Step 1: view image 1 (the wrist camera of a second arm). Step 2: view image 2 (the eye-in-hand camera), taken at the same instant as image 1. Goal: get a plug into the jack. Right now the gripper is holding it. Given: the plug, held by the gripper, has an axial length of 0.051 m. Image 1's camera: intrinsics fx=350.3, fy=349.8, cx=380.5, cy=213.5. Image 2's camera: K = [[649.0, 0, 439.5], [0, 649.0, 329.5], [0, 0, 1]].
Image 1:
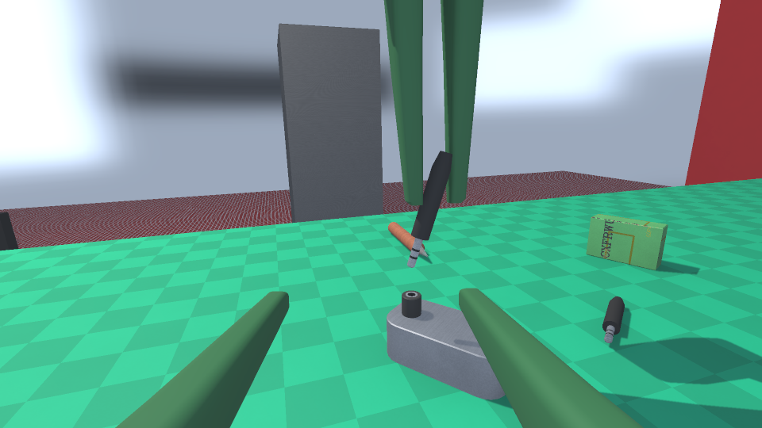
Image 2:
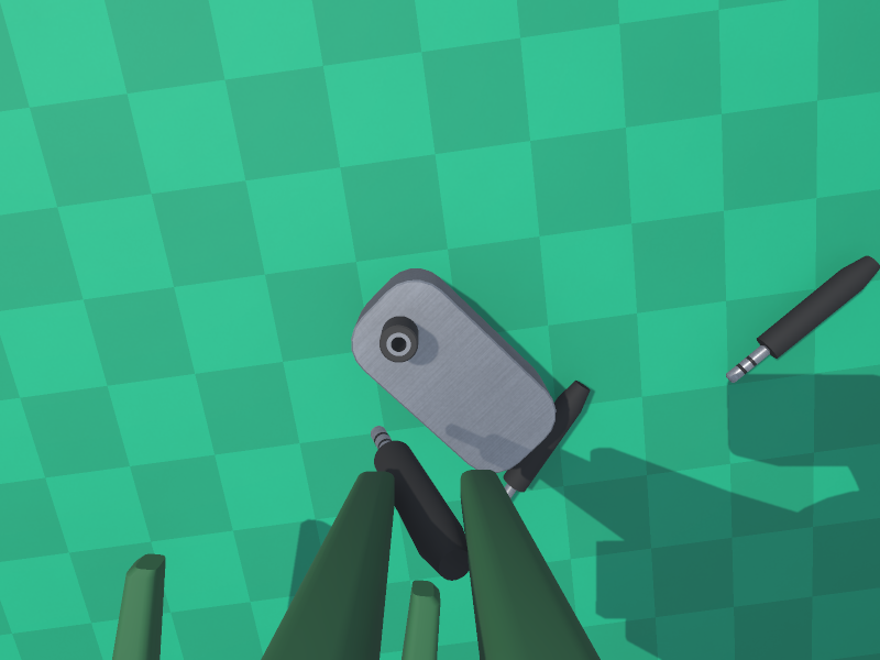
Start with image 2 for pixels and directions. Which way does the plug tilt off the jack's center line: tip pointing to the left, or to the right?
Left

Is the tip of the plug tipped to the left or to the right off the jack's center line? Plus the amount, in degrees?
Left, 17°

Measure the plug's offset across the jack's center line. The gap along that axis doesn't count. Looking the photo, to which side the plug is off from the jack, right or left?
Left

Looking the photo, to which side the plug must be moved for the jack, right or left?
Right

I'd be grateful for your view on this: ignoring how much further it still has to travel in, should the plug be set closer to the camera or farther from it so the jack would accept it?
closer
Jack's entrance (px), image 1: [411, 294]
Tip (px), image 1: [410, 266]
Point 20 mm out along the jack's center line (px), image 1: [411, 256]
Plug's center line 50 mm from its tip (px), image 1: [445, 155]
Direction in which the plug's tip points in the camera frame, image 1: [-0.27, 0.94, 0.20]
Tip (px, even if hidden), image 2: [377, 432]
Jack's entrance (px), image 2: [398, 344]
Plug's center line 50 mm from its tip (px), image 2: [452, 559]
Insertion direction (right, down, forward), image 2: [-0.02, -0.25, 0.97]
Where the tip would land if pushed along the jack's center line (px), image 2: [383, 398]
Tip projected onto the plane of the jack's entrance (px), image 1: [410, 309]
